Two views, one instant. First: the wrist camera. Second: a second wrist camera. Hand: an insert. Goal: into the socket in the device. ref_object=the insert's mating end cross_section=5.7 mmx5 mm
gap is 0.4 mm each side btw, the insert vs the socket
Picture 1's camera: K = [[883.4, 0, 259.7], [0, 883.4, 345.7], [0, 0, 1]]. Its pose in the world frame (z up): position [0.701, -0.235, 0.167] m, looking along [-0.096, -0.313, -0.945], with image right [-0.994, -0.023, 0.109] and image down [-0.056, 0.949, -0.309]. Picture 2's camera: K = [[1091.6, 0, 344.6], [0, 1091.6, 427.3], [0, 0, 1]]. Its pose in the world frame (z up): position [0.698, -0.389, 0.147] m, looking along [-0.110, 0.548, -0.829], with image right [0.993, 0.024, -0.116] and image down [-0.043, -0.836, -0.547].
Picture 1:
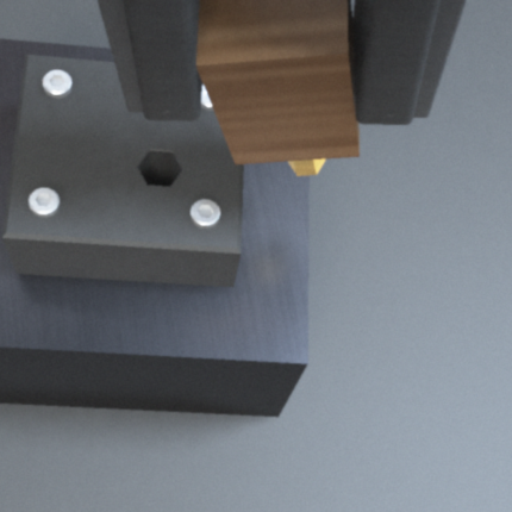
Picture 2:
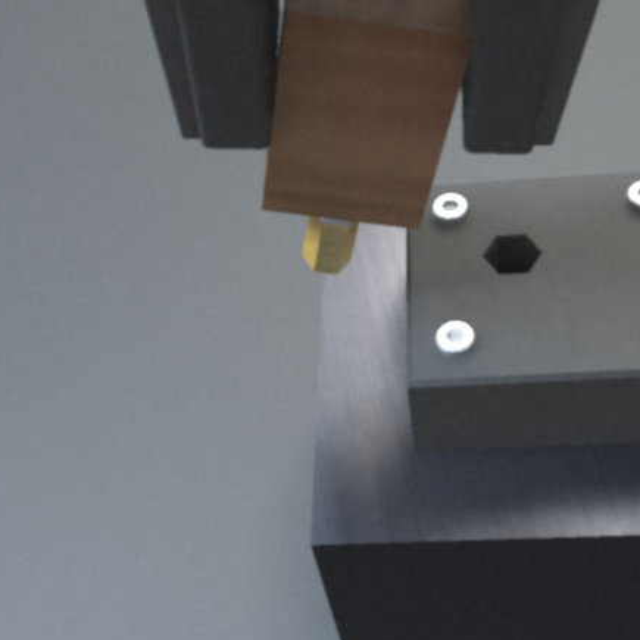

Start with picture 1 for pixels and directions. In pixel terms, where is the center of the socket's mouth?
(160, 167)

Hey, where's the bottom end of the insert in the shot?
(307, 161)

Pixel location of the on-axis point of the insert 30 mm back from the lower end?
(278, 40)

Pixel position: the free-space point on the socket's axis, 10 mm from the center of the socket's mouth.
(160, 131)

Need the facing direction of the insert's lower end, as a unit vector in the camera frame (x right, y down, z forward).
[0.16, 0.27, 0.95]

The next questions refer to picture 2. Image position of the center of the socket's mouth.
(512, 254)

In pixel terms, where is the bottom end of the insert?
(326, 258)

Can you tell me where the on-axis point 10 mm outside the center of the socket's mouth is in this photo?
(513, 192)

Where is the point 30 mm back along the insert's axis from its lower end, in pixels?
(370, 36)

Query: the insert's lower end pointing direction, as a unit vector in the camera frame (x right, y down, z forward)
[-0.15, 0.58, 0.80]

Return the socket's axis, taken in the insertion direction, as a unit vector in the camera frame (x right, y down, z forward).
[0.12, 0.55, 0.83]

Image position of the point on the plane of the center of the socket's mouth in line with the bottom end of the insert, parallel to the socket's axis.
(329, 274)

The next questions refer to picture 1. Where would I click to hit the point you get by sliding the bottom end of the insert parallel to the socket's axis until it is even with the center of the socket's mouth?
(304, 170)

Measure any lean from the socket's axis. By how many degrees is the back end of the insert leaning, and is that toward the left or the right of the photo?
15.0°, toward the left.

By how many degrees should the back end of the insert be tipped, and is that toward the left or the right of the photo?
15.0°, toward the right.

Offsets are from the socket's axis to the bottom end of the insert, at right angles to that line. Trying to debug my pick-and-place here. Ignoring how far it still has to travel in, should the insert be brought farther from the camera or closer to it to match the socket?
Closer

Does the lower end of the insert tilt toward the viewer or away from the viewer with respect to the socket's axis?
away

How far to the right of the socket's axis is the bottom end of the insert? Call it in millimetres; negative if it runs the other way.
21
